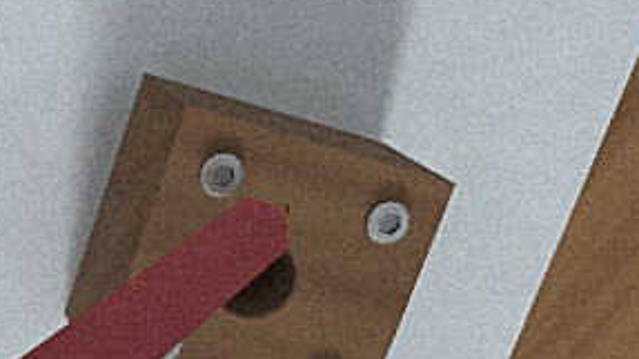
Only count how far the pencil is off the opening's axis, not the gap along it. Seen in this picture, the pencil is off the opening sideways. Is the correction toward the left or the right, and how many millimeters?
Toward the left, 1 mm
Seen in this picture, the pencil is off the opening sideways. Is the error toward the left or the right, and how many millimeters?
Toward the right, 1 mm
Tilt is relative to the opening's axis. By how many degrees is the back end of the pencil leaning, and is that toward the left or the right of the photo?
30°, toward the left.
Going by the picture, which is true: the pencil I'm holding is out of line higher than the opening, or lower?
higher
